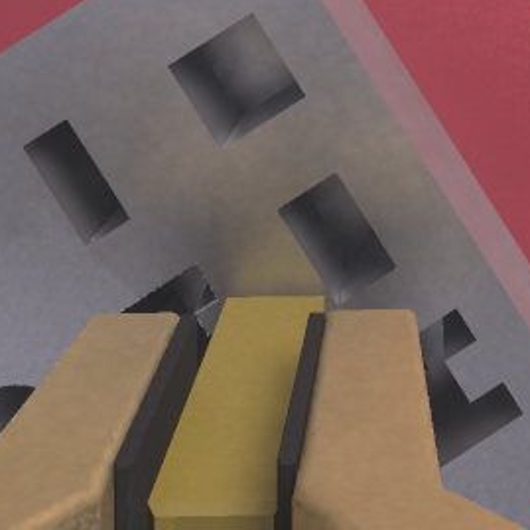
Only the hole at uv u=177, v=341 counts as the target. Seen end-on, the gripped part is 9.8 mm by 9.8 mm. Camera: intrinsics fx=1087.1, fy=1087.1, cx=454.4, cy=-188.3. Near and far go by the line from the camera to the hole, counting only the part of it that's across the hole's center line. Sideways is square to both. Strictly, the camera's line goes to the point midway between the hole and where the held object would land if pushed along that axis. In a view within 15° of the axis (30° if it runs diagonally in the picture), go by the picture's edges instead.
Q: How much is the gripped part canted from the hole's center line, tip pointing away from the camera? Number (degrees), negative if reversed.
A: -1
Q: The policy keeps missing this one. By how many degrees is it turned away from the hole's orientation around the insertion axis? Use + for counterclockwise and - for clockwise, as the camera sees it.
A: -32°
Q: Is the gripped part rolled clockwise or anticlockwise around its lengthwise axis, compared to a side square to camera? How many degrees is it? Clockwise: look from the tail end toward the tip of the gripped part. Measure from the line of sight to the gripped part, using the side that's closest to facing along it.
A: anticlockwise, 15 degrees
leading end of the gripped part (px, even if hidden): (276, 341)
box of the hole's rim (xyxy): [107, 271, 247, 410]
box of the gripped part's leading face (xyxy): [234, 299, 318, 382]
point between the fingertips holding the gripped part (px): (254, 415)
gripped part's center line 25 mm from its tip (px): (233, 502)
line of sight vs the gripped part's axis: 28 degrees
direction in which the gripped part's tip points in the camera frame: [-0.03, -0.02, 1.00]
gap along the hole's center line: 0 mm
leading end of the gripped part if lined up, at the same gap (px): (176, 342)
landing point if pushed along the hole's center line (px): (277, 339)
